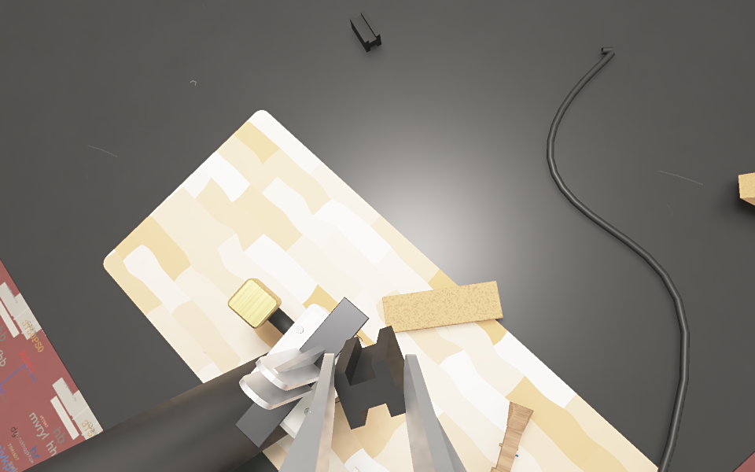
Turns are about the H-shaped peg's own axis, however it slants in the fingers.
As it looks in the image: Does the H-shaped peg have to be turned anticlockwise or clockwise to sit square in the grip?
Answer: clockwise
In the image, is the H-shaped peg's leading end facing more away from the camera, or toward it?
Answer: away
